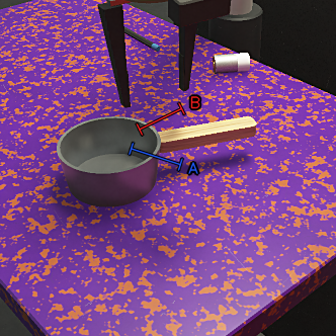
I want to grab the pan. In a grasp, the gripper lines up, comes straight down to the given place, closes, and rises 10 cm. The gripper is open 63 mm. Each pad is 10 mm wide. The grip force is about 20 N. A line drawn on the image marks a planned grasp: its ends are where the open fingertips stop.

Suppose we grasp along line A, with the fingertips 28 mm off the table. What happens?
It swings in the fingers, since they grip too far from its center of mass.
